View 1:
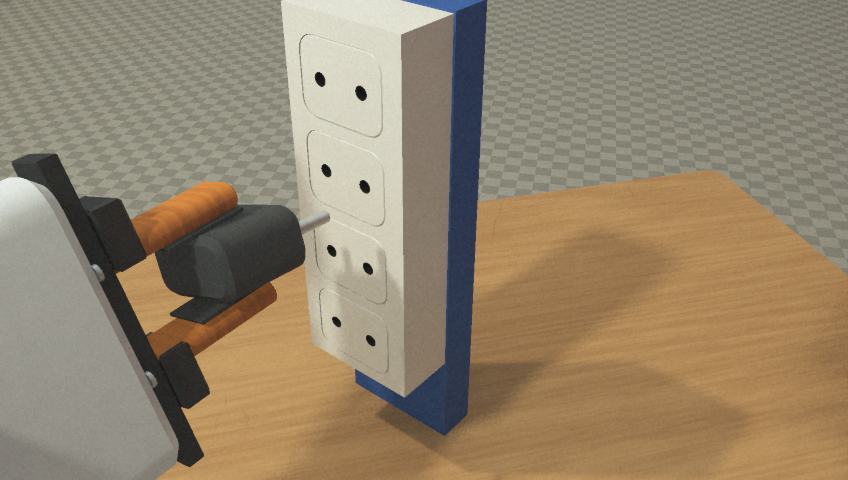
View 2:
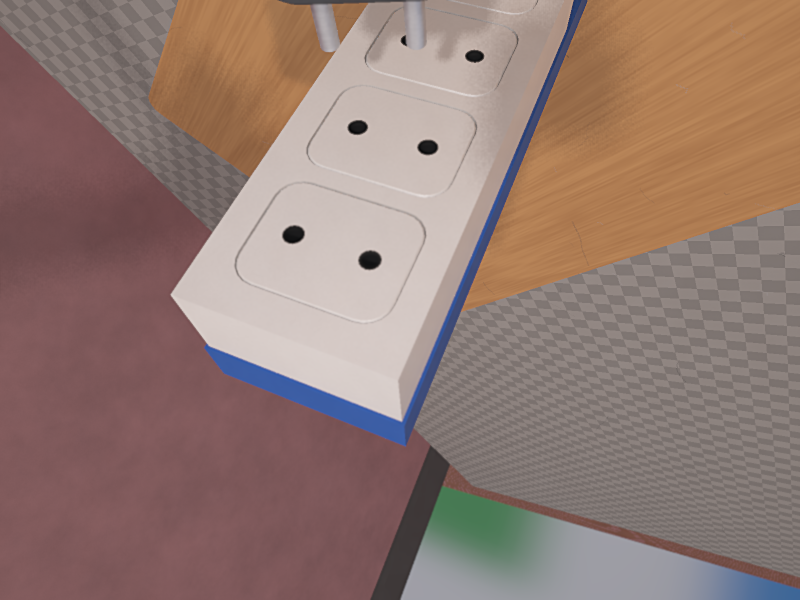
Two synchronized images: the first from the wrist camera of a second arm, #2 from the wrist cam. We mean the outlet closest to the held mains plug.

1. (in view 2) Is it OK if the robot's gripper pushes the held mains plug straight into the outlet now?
No. Tilt the held mains plug's rear end 3 degrees right and 4 degrees away from the camera, pivoting on its tip. Turn it 19 degrees clockwise, as seen from its rear end. Shift the held mains plug 3 mm right and 4 mm toward the camera. Then push it straight in.
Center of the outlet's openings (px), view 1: (345, 178)
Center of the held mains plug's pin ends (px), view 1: (307, 215)
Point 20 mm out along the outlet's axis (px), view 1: (305, 200)
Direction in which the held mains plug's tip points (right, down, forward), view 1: [0.61, -0.35, 0.71]
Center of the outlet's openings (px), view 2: (392, 137)
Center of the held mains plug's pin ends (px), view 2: (373, 45)
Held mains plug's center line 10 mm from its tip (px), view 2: (367, 5)
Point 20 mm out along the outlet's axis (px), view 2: (388, 71)
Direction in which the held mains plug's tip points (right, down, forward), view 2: [0.08, 0.42, 0.91]
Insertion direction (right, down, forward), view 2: [0.03, 0.48, 0.87]
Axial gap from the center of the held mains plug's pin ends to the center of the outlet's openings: 23 mm
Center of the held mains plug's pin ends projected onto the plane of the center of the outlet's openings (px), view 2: (380, 125)
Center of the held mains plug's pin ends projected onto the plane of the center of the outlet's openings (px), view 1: (354, 188)
